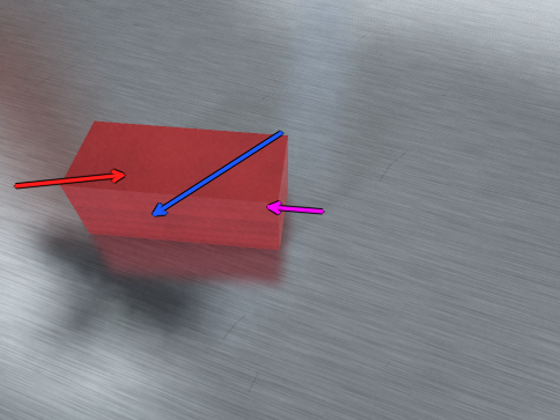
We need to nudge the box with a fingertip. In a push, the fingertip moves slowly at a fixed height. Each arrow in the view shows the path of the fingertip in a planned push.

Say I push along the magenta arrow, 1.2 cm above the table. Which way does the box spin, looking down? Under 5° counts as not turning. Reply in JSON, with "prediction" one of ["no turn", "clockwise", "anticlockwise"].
{"prediction": "no turn"}
